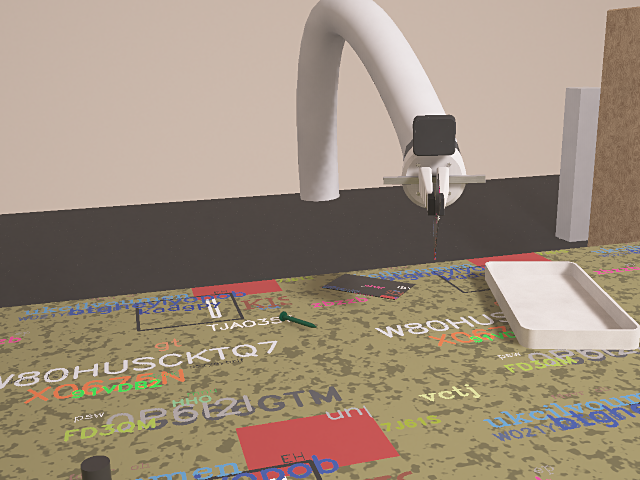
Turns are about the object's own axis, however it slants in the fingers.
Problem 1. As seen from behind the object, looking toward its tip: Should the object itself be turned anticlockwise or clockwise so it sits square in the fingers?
clockwise
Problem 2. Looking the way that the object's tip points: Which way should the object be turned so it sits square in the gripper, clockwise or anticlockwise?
clockwise
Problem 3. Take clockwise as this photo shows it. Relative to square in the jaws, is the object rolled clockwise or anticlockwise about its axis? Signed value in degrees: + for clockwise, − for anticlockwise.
5
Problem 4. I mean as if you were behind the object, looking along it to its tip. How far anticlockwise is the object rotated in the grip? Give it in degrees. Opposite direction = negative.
5
